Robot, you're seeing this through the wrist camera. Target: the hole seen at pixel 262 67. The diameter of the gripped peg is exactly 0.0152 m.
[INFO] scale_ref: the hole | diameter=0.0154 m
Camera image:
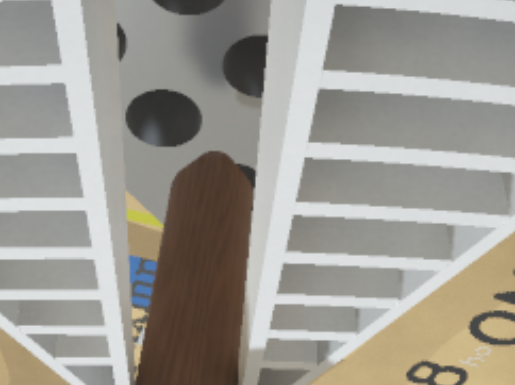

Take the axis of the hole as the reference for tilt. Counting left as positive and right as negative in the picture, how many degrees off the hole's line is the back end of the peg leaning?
2.2°

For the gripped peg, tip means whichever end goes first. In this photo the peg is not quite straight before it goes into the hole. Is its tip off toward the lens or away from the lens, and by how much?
Away from the lens, 7.5°

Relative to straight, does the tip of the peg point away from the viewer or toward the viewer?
away

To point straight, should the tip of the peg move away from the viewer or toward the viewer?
toward

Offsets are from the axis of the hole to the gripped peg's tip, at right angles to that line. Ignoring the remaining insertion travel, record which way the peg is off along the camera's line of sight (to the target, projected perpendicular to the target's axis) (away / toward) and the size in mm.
Away, 13.4 mm

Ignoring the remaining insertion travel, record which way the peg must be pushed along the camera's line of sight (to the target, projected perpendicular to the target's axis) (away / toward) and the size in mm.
Toward, 13.4 mm

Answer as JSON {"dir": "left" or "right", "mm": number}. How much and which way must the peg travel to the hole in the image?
{"dir": "right", "mm": 8.4}
